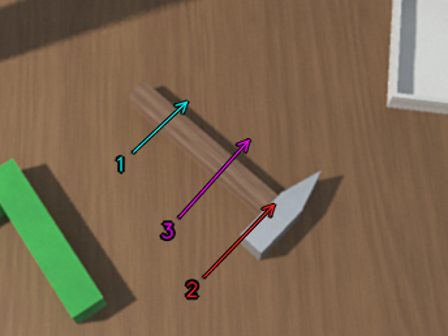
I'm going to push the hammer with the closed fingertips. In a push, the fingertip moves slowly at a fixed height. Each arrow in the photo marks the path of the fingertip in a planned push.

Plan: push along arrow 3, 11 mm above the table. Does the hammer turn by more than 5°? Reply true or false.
true
